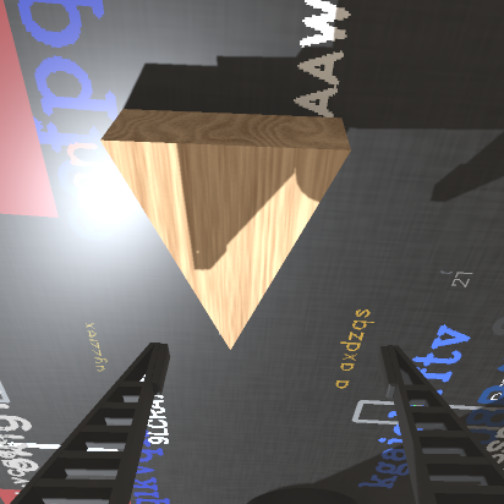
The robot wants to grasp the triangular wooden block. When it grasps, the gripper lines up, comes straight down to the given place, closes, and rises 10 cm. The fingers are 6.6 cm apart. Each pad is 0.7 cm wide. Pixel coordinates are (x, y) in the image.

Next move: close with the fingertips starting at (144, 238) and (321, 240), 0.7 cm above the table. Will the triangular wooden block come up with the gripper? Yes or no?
Yes
